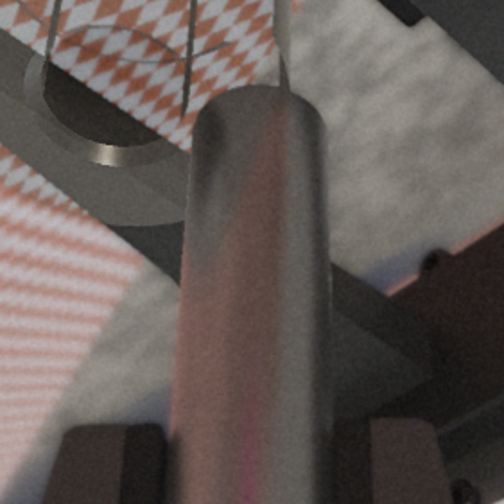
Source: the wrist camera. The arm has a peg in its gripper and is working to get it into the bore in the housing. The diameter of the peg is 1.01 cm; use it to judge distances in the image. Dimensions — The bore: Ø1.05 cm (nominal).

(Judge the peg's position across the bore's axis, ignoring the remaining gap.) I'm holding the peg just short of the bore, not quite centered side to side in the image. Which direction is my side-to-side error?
Rightward.
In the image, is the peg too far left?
No
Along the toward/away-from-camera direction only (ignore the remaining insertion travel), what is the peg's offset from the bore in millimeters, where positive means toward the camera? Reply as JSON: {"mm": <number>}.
{"mm": -2}
